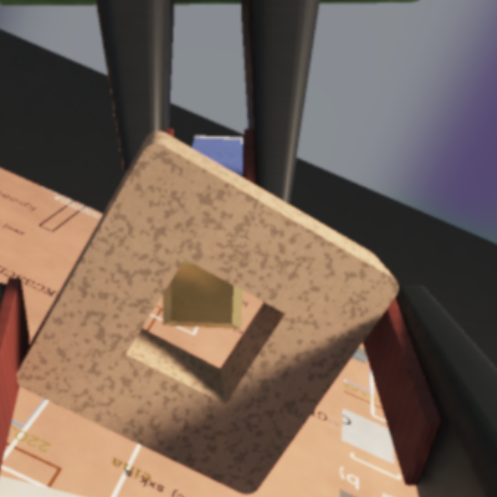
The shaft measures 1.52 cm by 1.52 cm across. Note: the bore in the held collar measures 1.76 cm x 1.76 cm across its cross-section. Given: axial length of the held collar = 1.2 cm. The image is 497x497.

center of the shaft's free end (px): [202, 294]
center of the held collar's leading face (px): [202, 303]
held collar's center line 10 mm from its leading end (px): [204, 327]
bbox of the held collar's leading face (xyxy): [26, 125, 381, 455]
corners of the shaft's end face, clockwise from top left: [171, 263], [234, 266], [232, 323], [170, 321]
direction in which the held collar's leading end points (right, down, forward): [-0.04, -0.30, 0.95]
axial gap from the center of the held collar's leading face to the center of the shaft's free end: 12.7 mm
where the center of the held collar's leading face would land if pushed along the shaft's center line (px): [205, 277]

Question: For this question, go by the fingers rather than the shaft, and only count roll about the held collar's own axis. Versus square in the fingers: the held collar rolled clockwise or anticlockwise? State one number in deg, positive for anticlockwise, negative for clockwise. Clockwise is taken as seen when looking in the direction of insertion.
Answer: -29

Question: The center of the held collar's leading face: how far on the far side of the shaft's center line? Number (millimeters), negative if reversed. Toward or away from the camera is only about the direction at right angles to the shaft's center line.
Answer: -3.5

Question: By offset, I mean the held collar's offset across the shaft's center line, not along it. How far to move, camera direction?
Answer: 3.5 mm away from the camera.

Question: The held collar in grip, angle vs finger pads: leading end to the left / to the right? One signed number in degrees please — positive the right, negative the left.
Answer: 0

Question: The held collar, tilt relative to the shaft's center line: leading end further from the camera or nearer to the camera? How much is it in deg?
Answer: further, 1 degree

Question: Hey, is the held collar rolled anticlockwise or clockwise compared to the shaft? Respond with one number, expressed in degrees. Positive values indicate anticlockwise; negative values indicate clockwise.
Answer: -29

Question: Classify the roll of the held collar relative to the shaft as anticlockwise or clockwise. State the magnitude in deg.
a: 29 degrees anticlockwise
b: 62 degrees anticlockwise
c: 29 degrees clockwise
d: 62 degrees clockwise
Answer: c

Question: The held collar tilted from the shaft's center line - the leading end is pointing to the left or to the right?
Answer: left

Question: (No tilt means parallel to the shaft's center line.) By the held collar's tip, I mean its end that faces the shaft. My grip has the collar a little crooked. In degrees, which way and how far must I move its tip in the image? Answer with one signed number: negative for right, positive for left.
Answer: -5°
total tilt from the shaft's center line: 5 degrees
